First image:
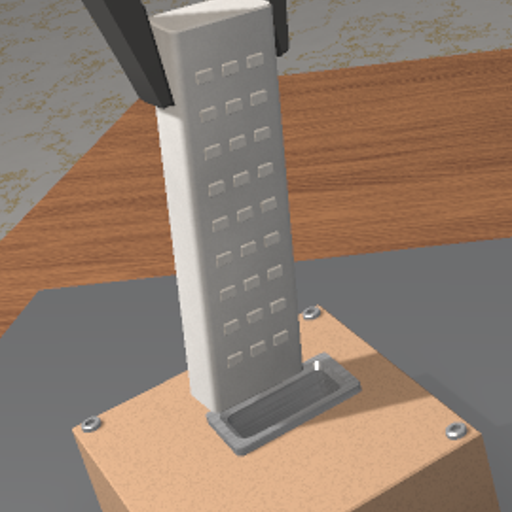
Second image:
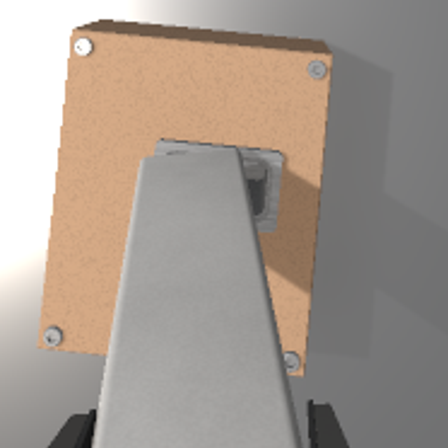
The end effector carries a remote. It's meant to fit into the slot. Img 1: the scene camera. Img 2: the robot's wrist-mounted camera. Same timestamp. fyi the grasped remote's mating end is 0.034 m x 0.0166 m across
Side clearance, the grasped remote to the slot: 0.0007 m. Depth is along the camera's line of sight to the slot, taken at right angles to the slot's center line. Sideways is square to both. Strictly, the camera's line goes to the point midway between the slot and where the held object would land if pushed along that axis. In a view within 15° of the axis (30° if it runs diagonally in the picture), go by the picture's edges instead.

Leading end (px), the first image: (248, 382)
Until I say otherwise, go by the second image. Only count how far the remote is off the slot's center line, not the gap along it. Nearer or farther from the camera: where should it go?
farther
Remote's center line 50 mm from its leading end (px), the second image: (193, 261)
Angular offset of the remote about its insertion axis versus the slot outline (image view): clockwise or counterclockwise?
counterclockwise
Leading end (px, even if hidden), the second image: (191, 176)
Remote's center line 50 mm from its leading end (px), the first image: (233, 247)
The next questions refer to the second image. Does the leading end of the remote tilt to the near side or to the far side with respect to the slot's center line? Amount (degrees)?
Near side, 4.2°
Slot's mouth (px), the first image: (282, 398)
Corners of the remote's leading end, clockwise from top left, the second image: (141, 158), (239, 149), (241, 193), (144, 203)
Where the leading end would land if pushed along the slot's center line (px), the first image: (254, 403)
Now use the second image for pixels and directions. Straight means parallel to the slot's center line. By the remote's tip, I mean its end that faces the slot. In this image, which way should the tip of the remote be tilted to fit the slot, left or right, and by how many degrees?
Right, 8.9 degrees
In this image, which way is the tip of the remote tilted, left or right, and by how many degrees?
Left, 8.9 degrees
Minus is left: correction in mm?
8.7 mm
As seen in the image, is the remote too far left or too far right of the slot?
Too far left
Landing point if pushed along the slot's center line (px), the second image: (194, 168)
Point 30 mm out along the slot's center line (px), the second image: (207, 221)
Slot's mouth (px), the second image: (215, 186)
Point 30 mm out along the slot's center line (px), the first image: (259, 321)
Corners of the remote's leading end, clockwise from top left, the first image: (191, 393), (277, 352), (303, 371), (216, 414)
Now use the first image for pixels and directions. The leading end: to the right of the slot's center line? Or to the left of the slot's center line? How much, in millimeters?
Left, 9.0 mm
